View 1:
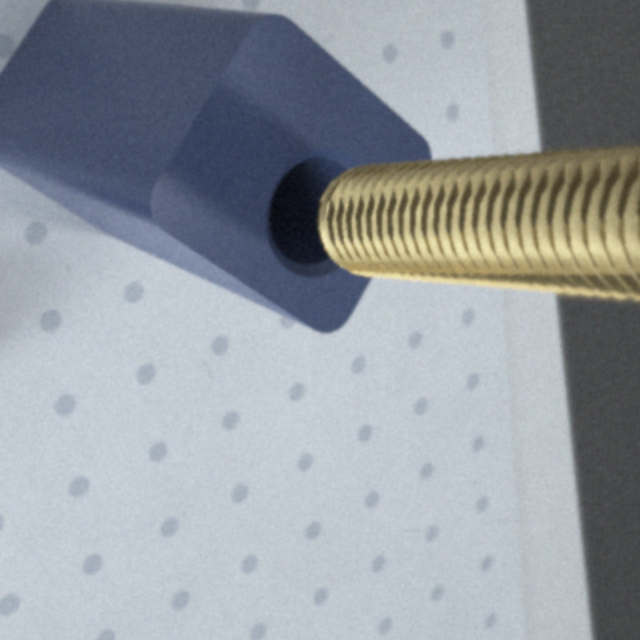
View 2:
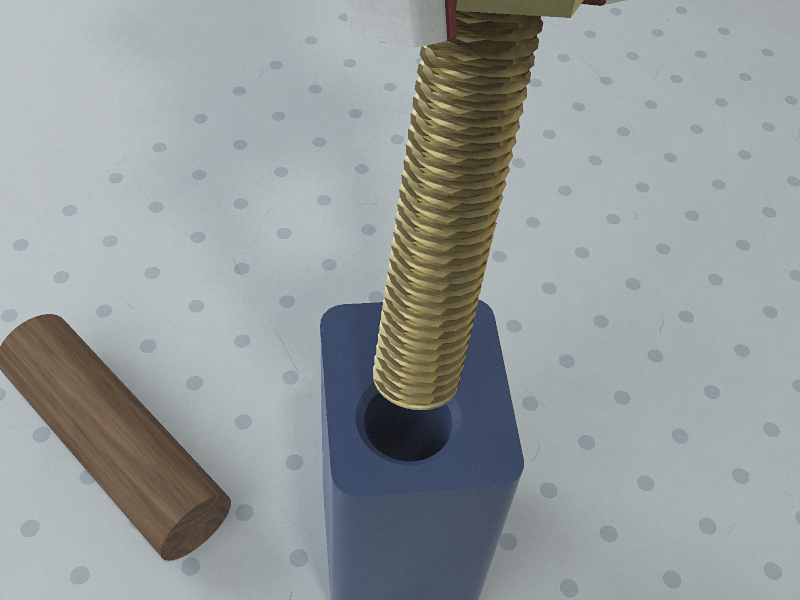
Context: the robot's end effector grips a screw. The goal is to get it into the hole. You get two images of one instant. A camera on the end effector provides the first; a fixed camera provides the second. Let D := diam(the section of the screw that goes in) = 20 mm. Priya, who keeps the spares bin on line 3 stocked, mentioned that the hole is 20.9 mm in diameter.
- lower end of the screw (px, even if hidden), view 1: (363, 219)
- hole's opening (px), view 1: (320, 213)
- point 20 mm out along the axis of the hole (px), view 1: (388, 234)
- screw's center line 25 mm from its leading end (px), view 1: (444, 220)
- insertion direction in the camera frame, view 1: [-0.61, -0.14, 0.78]
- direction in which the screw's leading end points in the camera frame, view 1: [-0.50, 0.06, 0.87]
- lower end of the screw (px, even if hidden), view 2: (415, 380)
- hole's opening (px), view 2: (408, 417)
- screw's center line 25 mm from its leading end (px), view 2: (431, 295)
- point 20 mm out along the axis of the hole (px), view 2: (414, 371)
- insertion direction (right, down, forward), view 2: [-0.06, 0.60, 0.80]
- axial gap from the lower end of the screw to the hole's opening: 13.9 mm
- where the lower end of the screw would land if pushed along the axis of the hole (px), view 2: (411, 411)
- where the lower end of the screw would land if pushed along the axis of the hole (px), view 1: (317, 205)
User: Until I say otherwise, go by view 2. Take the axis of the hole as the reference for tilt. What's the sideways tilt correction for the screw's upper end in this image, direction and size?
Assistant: Left, 3°
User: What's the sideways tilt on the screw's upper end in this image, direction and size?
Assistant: Right, 3°
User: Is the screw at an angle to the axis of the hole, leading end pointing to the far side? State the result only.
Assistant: no
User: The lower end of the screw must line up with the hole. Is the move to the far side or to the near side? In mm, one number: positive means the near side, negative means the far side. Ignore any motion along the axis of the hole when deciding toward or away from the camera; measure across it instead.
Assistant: 1.6
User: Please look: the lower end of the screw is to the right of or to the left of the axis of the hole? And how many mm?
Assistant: 0.4 mm right
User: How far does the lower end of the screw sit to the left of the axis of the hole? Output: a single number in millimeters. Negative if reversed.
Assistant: -0.4
